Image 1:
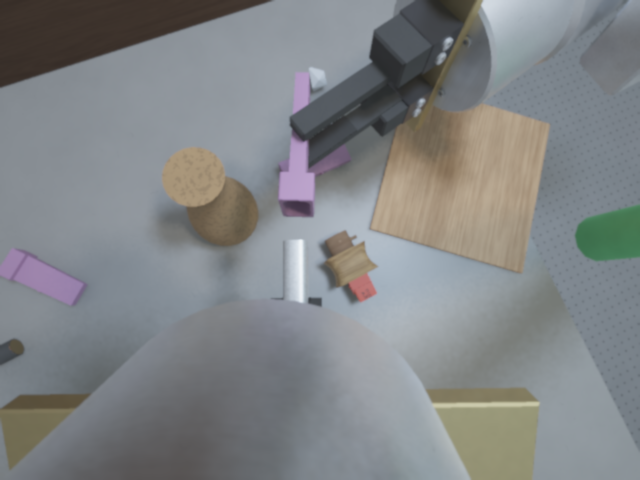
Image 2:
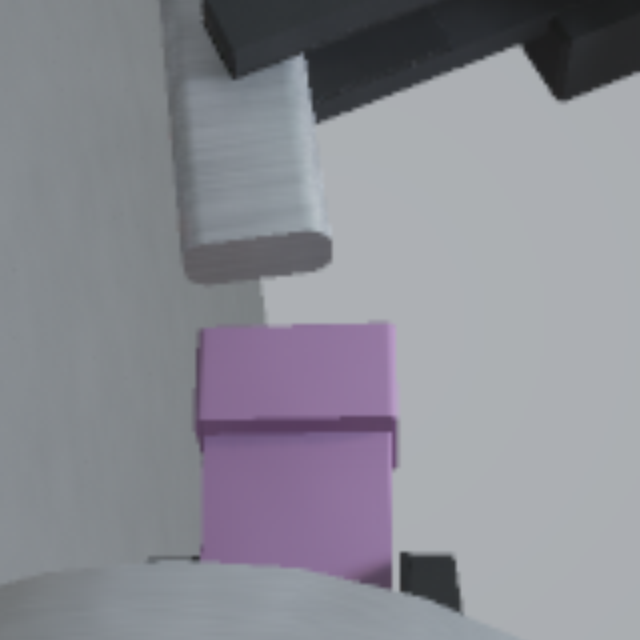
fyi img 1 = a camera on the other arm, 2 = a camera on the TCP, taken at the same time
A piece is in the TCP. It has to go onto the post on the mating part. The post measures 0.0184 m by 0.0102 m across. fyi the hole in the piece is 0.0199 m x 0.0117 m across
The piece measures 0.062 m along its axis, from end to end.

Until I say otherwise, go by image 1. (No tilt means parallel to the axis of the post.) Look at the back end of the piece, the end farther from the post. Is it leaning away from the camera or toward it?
Away
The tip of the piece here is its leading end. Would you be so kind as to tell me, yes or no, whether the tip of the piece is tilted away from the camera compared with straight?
No
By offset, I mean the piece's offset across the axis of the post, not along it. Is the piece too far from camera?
No
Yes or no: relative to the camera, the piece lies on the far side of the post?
No
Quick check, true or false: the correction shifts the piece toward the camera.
False
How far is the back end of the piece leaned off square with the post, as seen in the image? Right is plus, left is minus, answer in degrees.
3°
